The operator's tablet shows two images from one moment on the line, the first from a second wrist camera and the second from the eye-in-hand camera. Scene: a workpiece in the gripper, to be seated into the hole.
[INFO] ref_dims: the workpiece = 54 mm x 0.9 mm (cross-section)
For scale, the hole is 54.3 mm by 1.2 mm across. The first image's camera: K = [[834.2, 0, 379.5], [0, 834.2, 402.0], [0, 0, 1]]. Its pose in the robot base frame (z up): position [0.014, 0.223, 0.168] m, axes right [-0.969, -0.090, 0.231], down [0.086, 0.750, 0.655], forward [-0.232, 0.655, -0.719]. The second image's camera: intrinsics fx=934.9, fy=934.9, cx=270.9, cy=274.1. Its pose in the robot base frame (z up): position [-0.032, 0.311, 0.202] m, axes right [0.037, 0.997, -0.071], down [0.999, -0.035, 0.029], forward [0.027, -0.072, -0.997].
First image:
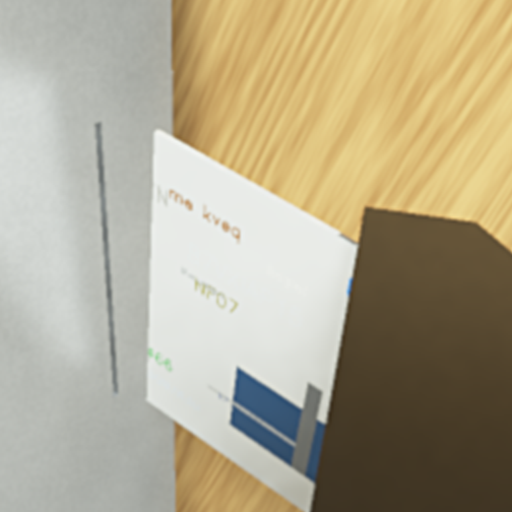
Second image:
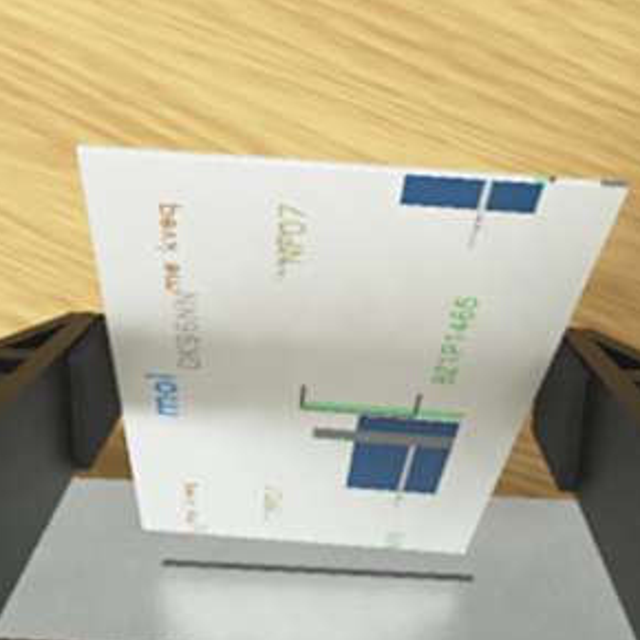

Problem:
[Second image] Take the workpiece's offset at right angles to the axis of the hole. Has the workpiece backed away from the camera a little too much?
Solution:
Yes
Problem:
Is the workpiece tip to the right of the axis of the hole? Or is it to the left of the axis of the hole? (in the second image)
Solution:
left
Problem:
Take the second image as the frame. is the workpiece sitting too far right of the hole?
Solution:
no
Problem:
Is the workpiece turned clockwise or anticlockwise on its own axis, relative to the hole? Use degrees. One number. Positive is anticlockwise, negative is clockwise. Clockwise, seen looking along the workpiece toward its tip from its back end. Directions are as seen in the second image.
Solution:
0.0
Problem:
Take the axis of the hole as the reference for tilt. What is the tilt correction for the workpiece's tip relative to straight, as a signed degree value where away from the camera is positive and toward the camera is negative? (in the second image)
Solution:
-2.3°
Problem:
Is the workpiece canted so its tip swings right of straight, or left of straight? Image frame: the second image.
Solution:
Left
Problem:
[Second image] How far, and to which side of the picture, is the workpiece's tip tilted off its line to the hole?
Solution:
3.6° to the left
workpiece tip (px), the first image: [151, 281]
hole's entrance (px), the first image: [108, 275]
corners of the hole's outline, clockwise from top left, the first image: [95, 130], [101, 128], [118, 390], [113, 393]
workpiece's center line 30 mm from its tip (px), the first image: [289, 370]
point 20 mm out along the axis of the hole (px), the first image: [196, 324]
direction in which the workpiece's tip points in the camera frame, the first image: [-0.80, -0.51, 0.31]
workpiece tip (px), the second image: [303, 539]
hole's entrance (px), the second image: [316, 570]
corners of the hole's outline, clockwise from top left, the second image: [169, 559], [467, 574], [468, 581], [168, 566]
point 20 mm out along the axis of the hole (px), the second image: [317, 514]
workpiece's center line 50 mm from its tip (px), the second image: [324, 371]
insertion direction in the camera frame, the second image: [0.03, 0.67, 0.74]
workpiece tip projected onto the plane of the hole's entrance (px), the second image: [303, 562]
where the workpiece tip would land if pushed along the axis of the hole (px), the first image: [113, 261]
